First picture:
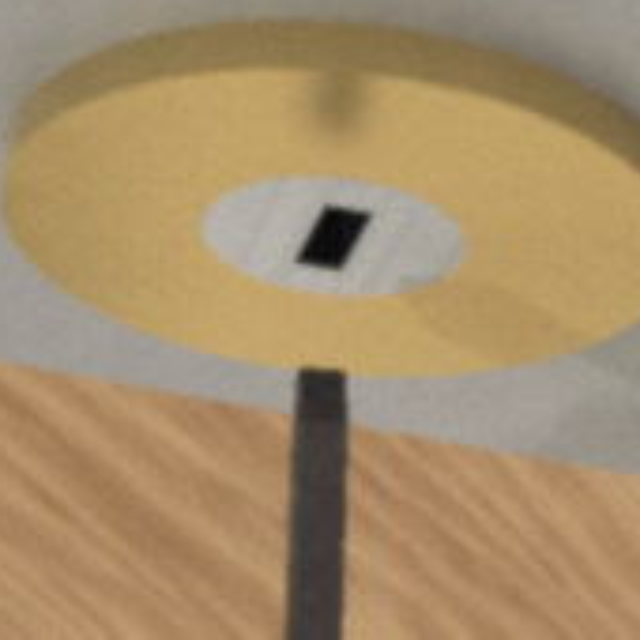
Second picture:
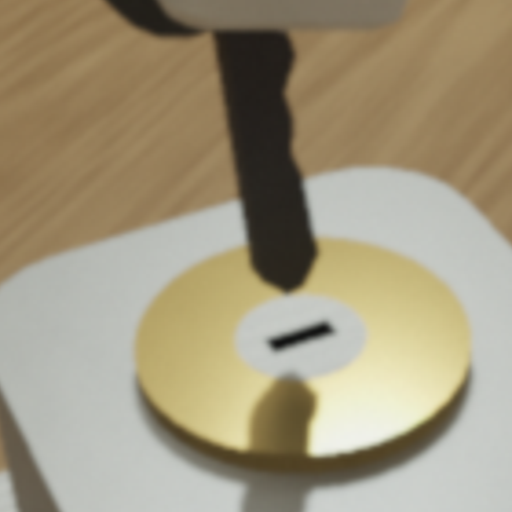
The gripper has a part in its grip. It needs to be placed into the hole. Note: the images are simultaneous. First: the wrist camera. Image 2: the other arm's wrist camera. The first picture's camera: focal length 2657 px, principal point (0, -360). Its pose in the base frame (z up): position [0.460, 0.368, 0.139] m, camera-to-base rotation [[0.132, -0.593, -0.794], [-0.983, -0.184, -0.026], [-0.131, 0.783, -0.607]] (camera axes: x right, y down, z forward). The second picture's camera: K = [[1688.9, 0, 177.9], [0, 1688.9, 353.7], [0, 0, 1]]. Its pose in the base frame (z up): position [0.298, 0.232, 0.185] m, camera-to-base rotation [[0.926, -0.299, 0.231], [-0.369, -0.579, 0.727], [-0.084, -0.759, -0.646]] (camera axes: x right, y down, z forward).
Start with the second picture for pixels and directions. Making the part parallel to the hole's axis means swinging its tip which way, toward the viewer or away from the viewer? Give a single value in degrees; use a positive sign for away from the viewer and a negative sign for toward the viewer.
-5
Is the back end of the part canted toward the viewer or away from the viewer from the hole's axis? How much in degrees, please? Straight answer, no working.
5° toward
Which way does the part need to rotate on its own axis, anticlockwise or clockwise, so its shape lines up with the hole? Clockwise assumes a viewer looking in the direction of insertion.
clockwise
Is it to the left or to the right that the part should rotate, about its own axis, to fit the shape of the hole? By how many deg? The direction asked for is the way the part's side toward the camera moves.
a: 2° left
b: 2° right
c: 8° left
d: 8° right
c
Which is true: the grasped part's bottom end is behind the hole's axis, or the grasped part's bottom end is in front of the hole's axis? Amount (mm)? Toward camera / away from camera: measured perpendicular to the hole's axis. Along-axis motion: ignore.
0 mm
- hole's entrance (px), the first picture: (333, 237)
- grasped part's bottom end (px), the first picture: (320, 374)
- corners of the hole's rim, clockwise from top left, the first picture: (325, 203), (374, 212), (340, 270), (293, 262)
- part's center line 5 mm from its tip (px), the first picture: (317, 485)
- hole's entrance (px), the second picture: (301, 336)
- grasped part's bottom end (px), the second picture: (290, 285)
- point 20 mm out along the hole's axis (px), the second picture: (292, 159)
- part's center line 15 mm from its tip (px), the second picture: (272, 158)
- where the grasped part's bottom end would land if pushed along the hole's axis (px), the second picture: (292, 339)
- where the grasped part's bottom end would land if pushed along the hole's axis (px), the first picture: (328, 244)
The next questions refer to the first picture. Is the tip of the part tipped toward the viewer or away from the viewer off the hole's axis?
toward
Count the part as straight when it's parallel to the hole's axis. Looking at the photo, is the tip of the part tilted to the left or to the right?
To the left.
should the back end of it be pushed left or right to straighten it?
left
